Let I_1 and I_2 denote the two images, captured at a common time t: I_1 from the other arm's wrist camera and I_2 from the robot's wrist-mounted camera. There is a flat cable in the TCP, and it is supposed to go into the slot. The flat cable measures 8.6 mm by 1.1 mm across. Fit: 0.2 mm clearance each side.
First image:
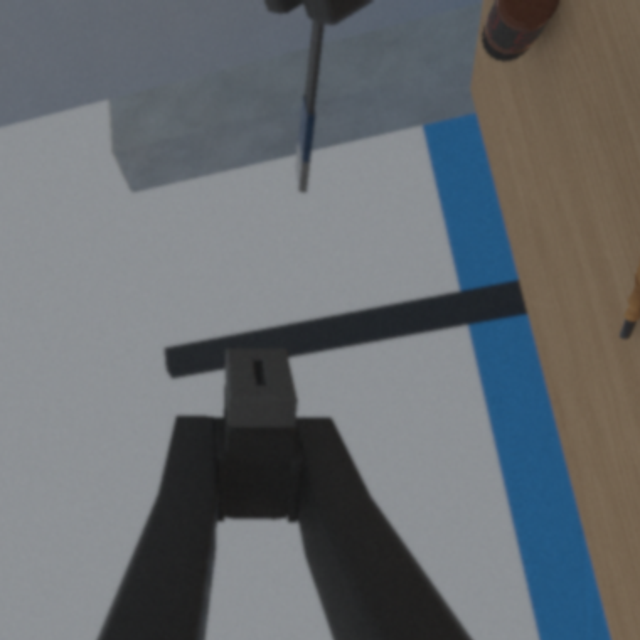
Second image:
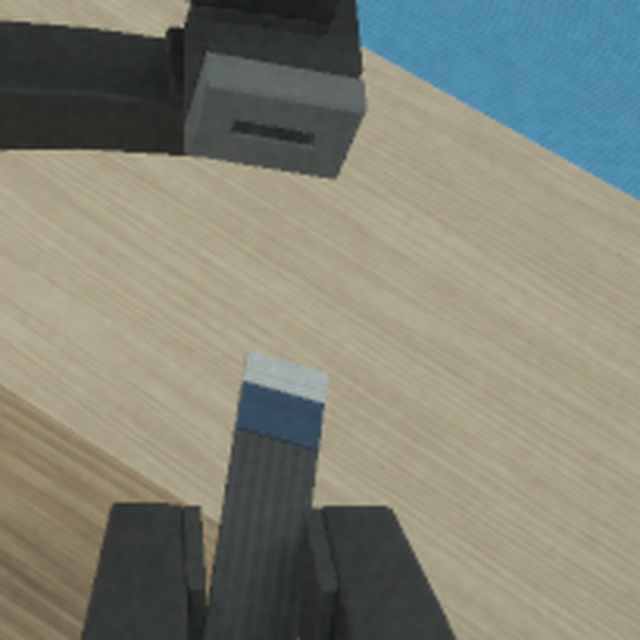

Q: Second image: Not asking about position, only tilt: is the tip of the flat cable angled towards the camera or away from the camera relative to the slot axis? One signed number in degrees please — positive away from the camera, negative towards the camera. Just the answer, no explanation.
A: 2
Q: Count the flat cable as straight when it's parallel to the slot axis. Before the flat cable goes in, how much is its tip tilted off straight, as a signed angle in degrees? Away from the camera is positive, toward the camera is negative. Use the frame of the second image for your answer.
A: +2°
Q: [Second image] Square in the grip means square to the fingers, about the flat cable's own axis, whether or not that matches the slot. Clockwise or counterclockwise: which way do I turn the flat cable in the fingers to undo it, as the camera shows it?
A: counterclockwise
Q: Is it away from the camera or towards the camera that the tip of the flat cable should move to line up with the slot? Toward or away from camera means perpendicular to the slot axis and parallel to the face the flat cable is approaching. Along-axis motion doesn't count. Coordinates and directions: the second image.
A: towards
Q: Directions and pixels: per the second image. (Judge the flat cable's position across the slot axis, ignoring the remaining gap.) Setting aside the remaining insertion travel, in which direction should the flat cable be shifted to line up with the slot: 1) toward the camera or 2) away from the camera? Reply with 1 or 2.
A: 1
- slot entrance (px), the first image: (259, 371)
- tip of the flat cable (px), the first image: (300, 180)
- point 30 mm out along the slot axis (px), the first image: (272, 173)
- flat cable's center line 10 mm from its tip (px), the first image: (309, 104)
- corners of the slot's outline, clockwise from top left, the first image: (253, 358), (262, 358), (267, 384), (256, 384)
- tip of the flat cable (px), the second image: (286, 365)
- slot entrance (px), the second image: (274, 134)
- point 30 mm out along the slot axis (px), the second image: (285, 345)
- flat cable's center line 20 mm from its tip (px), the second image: (265, 524)
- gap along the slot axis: 28.9 mm
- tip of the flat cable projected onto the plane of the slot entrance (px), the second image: (276, 165)
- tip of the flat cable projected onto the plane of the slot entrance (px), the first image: (284, 367)
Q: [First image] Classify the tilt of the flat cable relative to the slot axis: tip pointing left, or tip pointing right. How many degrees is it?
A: 1° left
